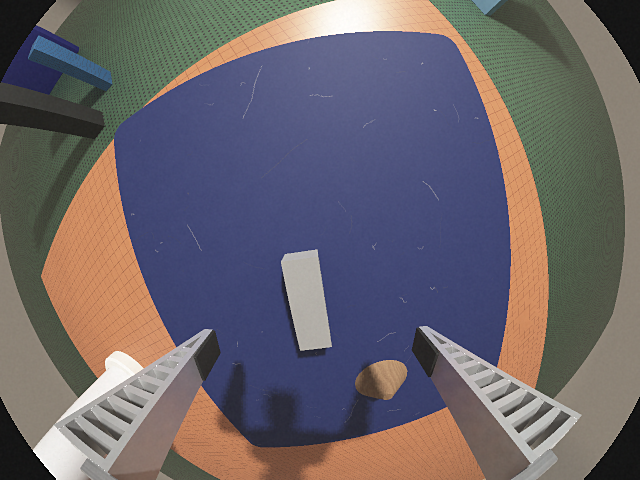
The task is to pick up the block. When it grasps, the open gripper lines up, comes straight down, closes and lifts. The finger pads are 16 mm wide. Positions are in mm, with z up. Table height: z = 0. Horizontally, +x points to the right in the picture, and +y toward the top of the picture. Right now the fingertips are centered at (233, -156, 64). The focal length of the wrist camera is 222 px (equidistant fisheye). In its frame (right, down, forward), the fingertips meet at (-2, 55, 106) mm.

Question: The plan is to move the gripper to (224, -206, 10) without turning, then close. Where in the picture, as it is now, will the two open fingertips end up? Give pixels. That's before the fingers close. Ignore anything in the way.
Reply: (242, 351) and (369, 351)

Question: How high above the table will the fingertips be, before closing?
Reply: 10 mm

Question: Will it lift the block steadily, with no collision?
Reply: No

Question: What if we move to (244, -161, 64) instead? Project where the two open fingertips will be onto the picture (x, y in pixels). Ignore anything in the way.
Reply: (237, 349) and (428, 342)

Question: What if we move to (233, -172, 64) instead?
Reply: (223, 362) and (408, 359)

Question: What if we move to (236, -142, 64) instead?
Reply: (217, 321) and (422, 317)
